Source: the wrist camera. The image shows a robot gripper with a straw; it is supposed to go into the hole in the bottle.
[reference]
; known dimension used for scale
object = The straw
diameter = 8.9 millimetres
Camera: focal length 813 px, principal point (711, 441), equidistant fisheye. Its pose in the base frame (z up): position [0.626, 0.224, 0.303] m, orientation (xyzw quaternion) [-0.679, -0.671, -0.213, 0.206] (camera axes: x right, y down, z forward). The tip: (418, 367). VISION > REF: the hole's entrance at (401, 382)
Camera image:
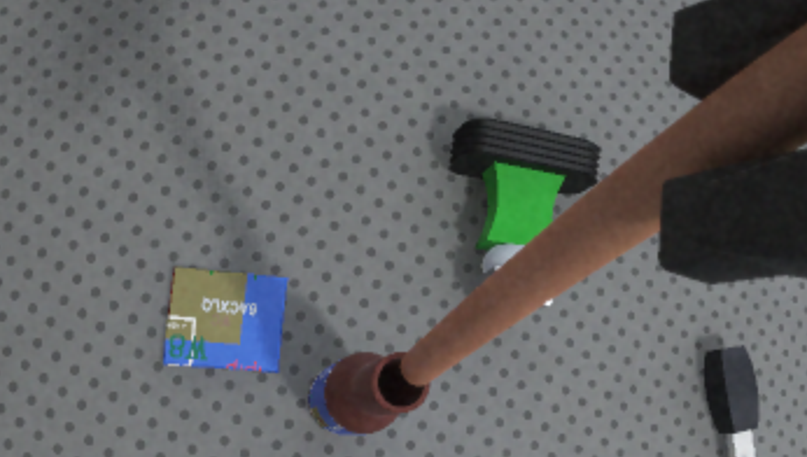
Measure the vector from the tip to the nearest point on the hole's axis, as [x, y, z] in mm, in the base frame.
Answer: [3.4, -3.3, 0.0]
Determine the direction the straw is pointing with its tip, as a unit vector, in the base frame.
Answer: [0.10, 0.01, -0.99]
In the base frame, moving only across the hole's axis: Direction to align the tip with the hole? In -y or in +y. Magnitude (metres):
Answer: 0.0033 m -y
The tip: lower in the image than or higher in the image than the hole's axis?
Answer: higher
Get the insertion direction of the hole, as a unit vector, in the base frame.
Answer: [0.00, 0.00, -1.00]
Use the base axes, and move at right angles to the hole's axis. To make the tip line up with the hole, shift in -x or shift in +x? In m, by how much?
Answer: 0.0034 m +x
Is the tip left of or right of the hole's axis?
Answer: right
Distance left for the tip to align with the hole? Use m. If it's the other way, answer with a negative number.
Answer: 0.0032
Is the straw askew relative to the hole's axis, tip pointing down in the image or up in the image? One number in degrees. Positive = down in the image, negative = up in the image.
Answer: 6
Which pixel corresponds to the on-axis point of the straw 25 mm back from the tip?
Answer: (445, 345)
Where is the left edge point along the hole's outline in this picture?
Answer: (377, 381)
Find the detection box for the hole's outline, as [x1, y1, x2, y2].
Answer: [377, 357, 424, 407]
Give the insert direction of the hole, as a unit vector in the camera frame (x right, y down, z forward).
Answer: [-0.57, -0.01, 0.82]
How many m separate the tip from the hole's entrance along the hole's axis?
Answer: Hard to tell from nearly end-on: roughly 0.0000 to 0.0090 m. A side view would help.
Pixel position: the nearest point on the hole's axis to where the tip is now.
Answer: (405, 381)
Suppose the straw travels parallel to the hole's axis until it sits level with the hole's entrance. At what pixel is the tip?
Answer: (414, 368)
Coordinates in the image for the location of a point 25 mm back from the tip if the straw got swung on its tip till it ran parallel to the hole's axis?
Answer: (447, 357)
